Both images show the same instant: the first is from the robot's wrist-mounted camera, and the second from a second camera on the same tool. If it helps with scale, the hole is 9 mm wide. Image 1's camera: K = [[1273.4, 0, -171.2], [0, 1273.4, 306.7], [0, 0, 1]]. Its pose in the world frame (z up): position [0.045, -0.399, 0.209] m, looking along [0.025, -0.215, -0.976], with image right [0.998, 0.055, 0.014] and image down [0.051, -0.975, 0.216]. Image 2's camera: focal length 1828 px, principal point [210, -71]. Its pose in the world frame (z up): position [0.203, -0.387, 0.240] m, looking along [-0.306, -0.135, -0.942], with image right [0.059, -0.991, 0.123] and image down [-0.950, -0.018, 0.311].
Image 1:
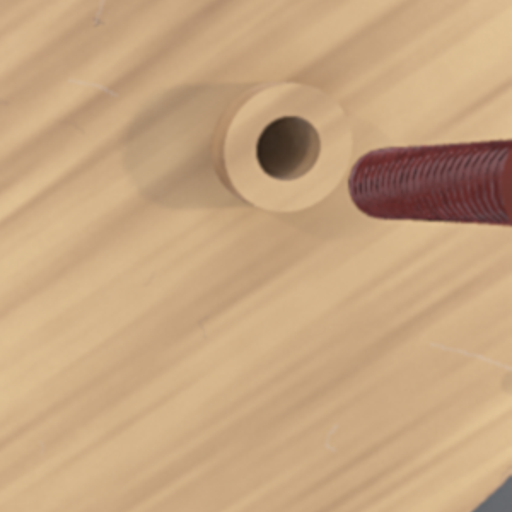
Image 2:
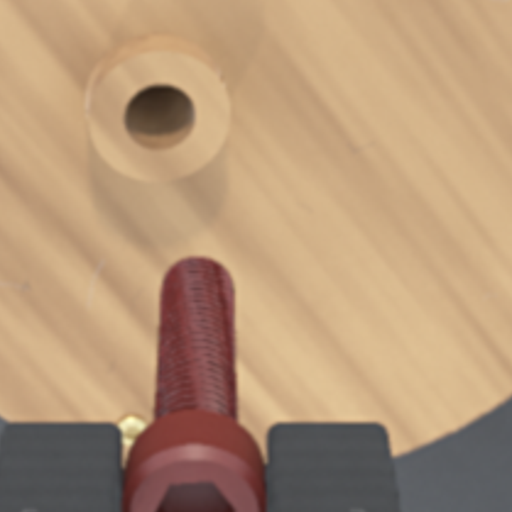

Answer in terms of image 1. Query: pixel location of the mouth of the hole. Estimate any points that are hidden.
[288, 148]
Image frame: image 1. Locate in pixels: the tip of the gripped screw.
[381, 183]
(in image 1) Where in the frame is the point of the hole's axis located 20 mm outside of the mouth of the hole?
[347, 163]
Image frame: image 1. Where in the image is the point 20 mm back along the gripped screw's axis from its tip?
[481, 182]
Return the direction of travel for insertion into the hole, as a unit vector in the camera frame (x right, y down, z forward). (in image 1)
[-0.01, -0.22, 0.98]
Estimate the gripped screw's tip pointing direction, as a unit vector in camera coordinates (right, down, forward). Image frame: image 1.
[-0.04, -0.09, 0.99]
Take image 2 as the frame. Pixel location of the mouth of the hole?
[160, 117]
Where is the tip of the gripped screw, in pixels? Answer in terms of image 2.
[197, 287]
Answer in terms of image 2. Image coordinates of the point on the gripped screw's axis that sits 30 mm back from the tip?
[195, 446]
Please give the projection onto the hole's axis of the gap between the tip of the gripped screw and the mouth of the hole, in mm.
37 mm
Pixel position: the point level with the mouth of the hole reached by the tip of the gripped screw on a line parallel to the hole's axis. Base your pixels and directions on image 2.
[163, 140]
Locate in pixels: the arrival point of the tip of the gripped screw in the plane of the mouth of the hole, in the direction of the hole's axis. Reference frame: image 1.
[264, 151]
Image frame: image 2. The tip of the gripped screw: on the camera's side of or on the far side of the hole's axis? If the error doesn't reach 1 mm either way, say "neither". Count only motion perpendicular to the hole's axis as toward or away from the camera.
Far side
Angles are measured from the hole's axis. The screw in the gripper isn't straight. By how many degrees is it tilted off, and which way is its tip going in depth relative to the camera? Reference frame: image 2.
3°, tip away from the camera
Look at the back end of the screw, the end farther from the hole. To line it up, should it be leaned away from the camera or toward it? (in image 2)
Away
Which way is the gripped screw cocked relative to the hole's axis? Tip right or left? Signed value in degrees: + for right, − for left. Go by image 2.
7
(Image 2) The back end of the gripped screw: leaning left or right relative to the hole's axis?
Left
